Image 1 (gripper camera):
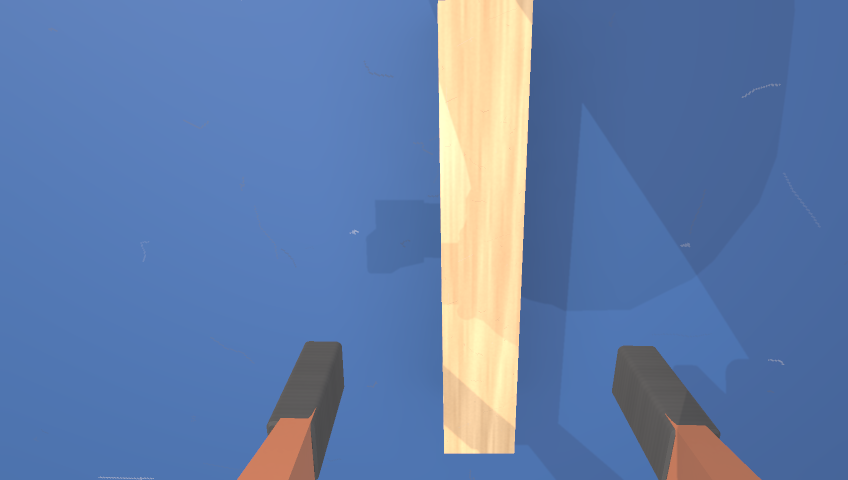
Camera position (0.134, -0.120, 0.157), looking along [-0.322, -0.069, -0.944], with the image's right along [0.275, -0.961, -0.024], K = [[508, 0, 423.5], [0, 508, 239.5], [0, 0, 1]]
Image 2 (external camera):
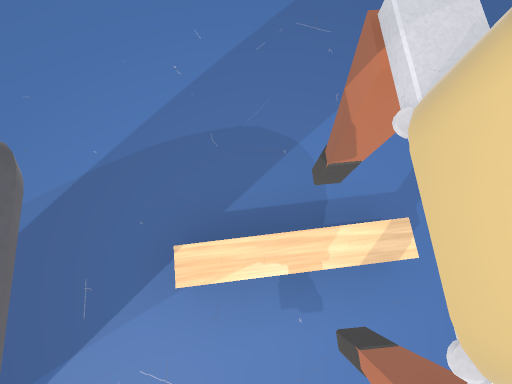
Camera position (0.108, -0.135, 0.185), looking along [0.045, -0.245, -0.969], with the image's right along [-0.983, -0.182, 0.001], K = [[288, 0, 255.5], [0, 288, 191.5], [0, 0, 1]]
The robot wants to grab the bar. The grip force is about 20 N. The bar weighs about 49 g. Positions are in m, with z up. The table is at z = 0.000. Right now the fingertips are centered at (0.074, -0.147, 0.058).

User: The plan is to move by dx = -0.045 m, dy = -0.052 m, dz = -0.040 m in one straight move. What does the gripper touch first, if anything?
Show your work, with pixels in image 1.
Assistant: Path of the gripper's tip: (478, 367) to (575, 448)
Height above the table: 0.058 m to 0.018 m
After 0.057 m, a finger hits the bar at (444, 445).
Answer: The bar

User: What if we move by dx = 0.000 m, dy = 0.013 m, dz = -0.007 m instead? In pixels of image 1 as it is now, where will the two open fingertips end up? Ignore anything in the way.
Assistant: (295, 335) and (552, 338)

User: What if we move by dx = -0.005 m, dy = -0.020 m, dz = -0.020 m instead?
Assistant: (424, 358) and (652, 361)
